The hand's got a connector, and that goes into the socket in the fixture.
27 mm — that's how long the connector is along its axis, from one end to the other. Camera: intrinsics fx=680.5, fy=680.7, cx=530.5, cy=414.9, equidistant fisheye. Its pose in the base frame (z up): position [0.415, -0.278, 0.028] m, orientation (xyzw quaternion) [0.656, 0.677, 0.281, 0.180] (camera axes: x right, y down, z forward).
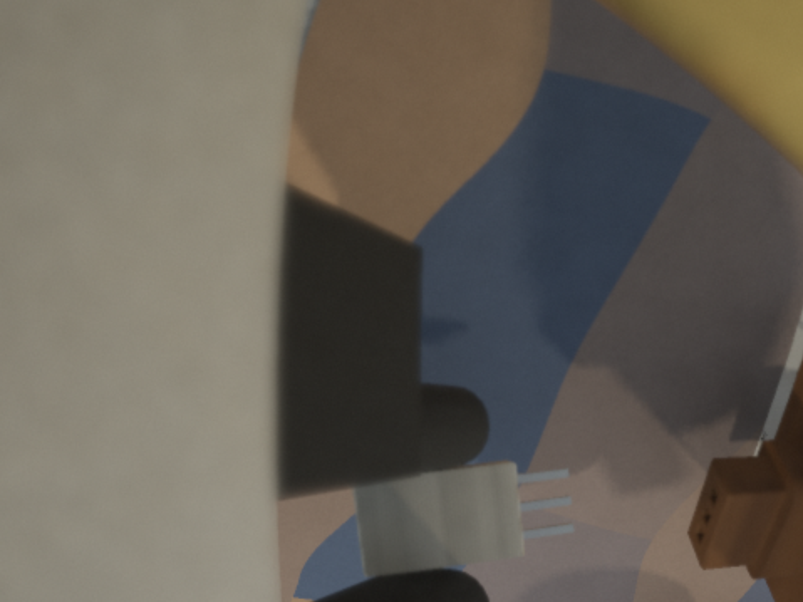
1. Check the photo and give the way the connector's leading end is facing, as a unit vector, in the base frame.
[0.00, 0.99, -0.13]

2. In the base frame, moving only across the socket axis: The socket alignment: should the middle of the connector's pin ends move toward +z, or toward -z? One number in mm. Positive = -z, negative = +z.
-4.4

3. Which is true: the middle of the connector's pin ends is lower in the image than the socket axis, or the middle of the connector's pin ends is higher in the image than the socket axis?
higher

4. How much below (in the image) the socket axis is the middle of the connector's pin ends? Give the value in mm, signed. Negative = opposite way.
-2.9

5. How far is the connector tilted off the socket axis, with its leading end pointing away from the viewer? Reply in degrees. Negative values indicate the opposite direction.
+5

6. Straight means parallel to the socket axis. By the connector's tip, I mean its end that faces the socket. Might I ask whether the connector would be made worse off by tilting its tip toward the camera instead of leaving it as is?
No

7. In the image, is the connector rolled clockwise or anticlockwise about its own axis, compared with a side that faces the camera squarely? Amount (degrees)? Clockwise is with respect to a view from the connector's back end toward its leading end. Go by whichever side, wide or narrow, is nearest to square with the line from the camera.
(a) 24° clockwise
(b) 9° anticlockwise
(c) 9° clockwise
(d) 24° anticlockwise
c

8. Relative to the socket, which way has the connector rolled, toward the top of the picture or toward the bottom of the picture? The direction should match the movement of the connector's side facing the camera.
up

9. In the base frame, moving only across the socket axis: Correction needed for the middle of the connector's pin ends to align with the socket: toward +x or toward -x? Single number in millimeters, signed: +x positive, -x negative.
-0.4

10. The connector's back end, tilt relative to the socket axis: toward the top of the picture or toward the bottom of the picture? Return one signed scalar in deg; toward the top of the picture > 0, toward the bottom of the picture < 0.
-5

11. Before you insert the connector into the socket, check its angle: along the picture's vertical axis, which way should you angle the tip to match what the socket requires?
Down

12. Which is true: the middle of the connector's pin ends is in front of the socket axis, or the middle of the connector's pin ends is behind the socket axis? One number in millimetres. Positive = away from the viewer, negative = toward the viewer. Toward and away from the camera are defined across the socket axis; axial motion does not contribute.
+3.3

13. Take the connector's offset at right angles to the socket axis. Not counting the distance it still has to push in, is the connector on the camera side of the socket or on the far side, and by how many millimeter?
On the far side, 3.3 mm.

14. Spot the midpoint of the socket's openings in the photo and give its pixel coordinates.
[706, 515]

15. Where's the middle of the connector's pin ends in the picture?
[569, 500]

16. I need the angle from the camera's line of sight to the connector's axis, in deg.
73°

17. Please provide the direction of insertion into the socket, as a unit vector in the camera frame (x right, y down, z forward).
[0.99, -0.02, 0.15]

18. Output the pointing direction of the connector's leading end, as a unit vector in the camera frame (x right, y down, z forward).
[0.96, -0.10, 0.24]

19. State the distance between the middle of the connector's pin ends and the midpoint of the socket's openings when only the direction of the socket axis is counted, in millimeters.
17.0 mm

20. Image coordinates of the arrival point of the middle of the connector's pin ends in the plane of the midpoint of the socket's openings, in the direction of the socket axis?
[695, 493]
